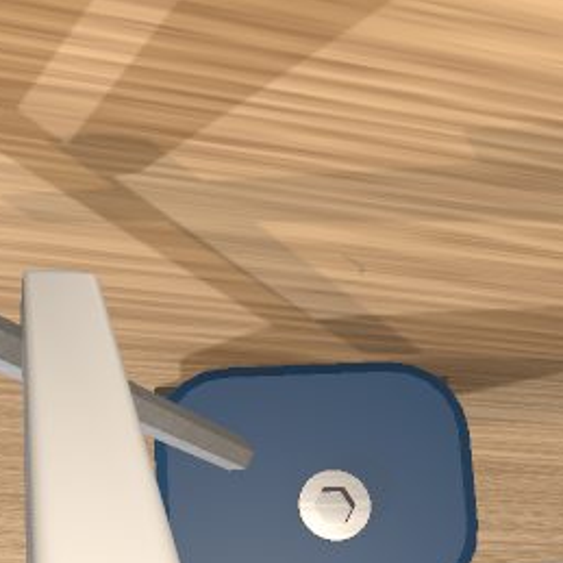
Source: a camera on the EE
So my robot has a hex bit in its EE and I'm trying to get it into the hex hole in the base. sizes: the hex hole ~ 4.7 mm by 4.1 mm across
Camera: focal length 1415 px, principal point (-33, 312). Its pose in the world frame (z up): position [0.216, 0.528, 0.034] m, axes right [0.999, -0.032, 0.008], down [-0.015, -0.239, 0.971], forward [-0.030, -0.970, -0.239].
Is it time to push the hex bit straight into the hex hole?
No. Swing the hex bit's rear end 19° right, pivoting on its leading end. Move the hex bit 10.9 mm right and 4.8 mm down in the image. Then slide it straight in.

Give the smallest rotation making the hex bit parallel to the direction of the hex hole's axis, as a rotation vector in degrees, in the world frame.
[1, 0, -19]

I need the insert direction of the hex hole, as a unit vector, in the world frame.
[0.13, -0.99, 0.00]

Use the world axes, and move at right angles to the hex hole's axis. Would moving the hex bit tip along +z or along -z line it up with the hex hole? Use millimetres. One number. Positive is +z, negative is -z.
4.9

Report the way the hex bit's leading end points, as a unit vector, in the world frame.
[0.45, -0.89, 0.02]
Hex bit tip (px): (237, 454)
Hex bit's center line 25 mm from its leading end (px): (155, 416)
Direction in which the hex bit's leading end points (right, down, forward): [0.48, 0.23, 0.85]
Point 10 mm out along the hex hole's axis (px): (342, 495)

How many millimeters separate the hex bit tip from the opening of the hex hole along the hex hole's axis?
Unclear from nearly end-on: probably 4 to 22 mm. A side view would settle it.
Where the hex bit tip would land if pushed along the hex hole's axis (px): (236, 465)
